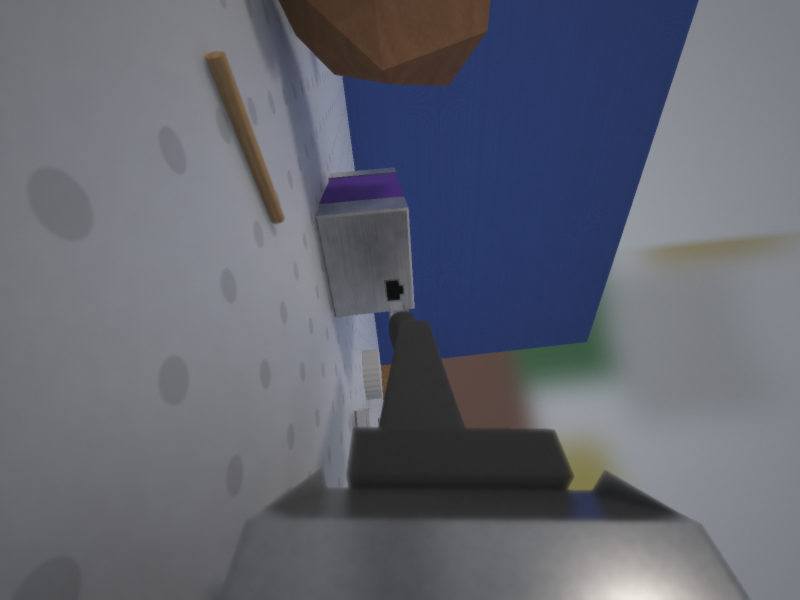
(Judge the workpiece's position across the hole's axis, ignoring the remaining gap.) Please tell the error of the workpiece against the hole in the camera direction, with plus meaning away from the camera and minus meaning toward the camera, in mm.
+2 mm

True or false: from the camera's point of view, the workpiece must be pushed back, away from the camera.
False

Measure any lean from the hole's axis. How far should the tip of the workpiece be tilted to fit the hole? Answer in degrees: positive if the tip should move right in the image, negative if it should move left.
+6.3°

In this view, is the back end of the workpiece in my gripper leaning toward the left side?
No

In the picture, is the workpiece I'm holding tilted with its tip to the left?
Yes
